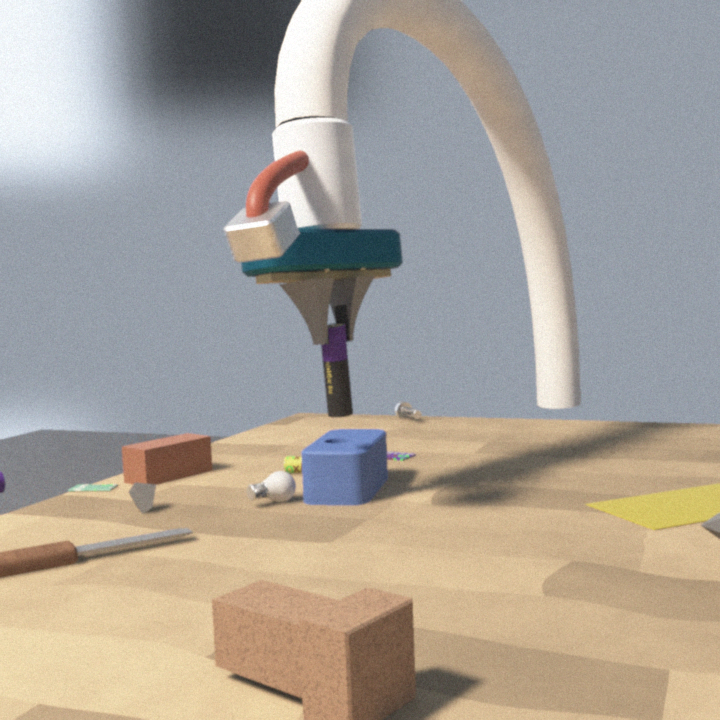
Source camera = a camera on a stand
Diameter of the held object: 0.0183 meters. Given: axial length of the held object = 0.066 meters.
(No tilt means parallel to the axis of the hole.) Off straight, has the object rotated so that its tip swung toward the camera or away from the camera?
Away from the camera
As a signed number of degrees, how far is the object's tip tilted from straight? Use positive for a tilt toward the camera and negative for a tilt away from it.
-4°
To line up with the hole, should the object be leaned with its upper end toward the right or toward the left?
Its upper end should be leaned toward the right.
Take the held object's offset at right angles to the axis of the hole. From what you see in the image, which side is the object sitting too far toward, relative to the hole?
The right
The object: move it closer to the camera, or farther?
Farther
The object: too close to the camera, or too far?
Too close
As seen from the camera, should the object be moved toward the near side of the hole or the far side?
far
